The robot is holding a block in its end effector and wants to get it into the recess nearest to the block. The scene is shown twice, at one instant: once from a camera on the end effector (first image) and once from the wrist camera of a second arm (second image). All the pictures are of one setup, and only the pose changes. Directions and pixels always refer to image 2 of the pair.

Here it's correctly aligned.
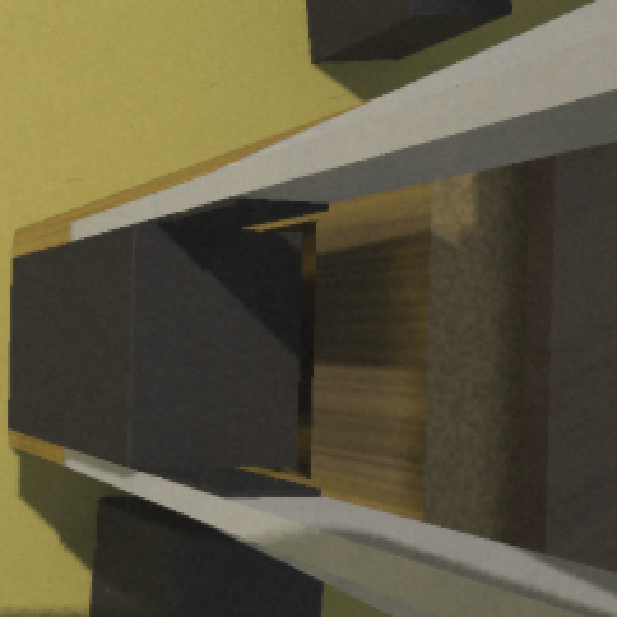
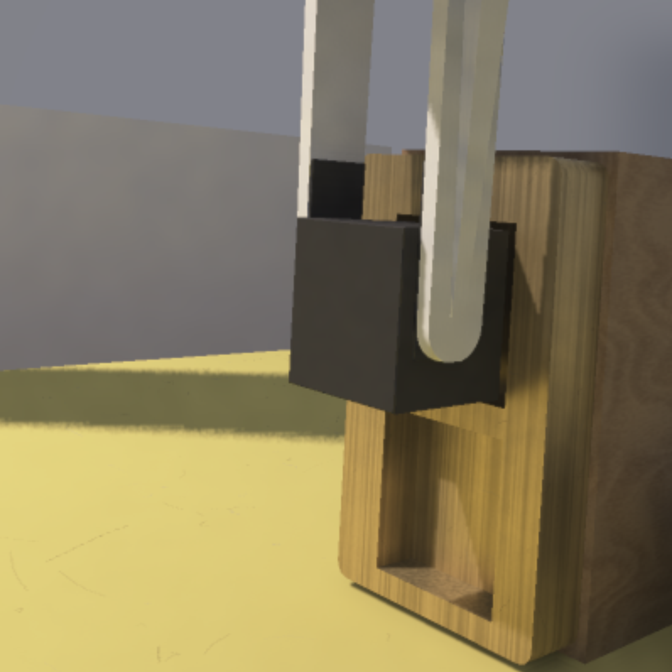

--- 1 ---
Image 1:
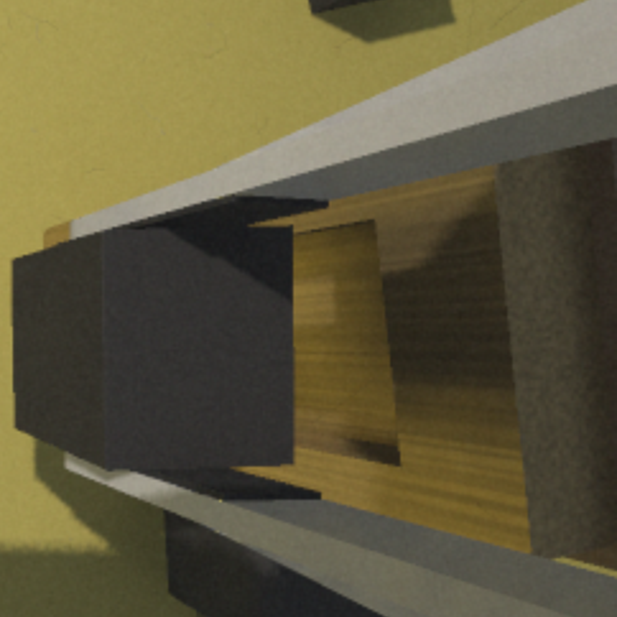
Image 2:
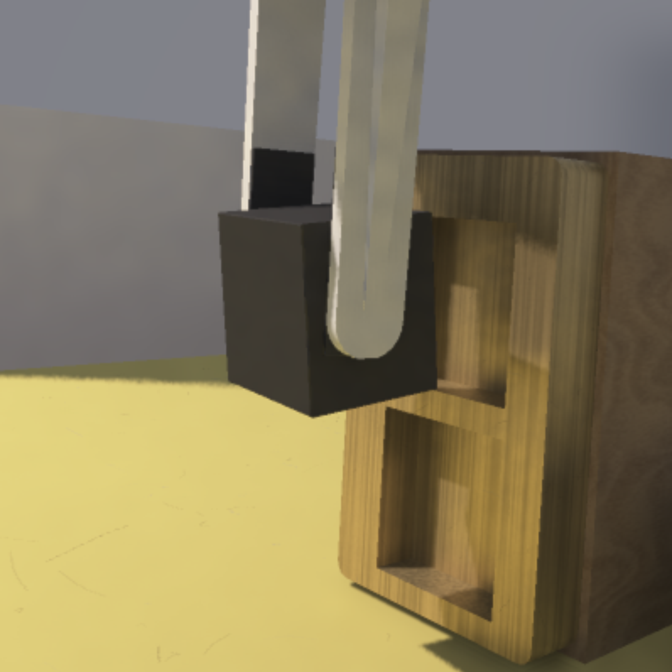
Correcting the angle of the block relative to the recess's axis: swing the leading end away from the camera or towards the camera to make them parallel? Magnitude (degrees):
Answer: away, 7 degrees

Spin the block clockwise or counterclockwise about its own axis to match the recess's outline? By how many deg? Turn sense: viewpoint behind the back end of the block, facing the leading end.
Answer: 0 degrees

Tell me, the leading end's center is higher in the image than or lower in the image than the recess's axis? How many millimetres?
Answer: higher, 3 mm
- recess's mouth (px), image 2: (447, 305)
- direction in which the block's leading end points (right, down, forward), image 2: [0.76, -0.10, 0.64]

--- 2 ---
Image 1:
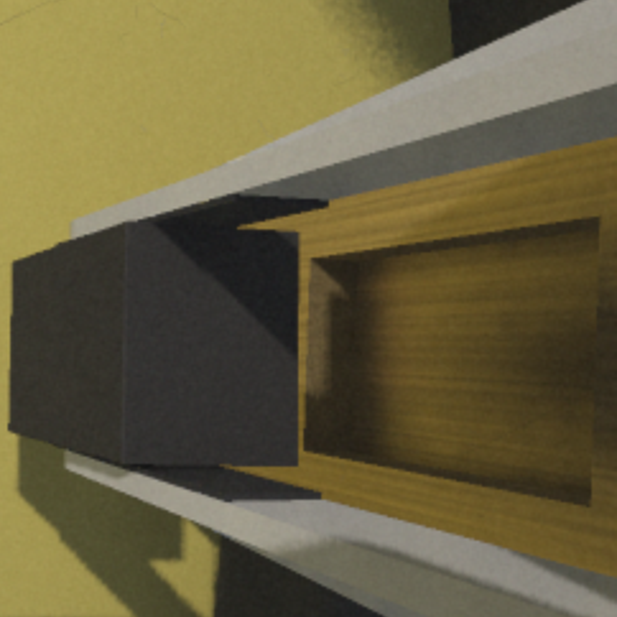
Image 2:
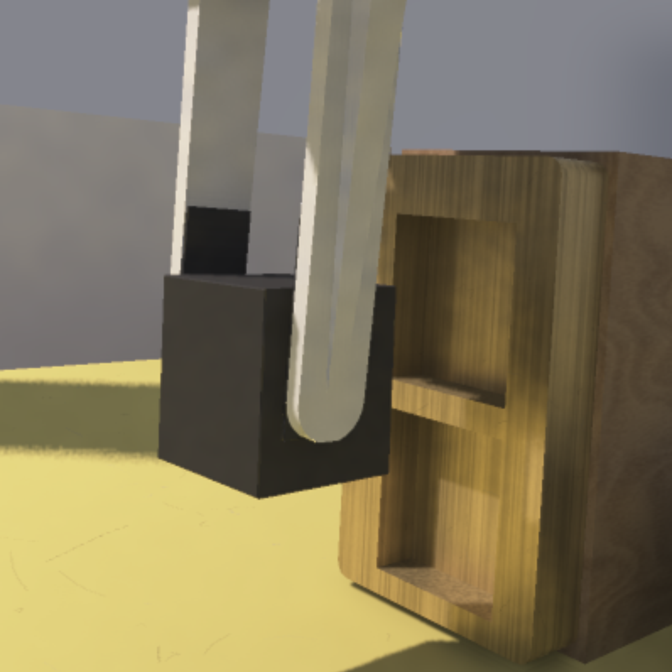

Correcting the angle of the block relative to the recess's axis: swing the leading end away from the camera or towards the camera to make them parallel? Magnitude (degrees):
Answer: 0 degrees

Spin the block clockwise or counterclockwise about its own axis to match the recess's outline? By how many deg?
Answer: clockwise, 2 degrees

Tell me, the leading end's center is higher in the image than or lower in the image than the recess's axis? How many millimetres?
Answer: lower, 11 mm
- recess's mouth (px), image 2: (447, 305)
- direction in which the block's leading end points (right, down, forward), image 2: [0.69, 0.01, 0.72]
